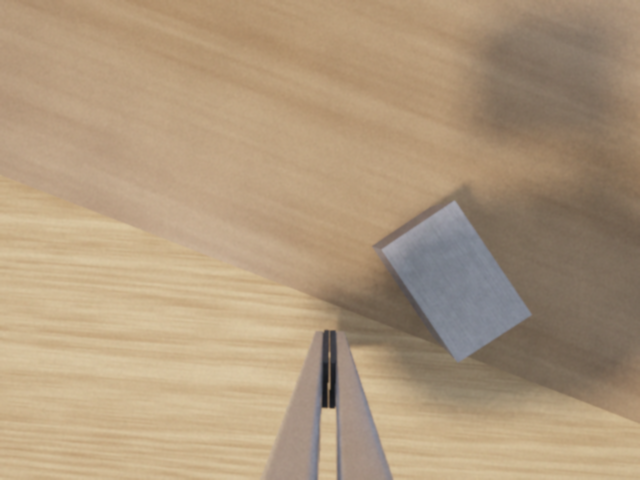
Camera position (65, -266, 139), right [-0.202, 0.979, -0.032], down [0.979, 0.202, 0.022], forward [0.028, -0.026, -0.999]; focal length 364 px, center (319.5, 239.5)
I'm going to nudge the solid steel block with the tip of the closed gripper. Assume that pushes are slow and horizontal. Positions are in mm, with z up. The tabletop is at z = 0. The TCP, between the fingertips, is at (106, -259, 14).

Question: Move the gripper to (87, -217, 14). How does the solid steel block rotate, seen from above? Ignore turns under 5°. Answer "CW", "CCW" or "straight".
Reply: CCW
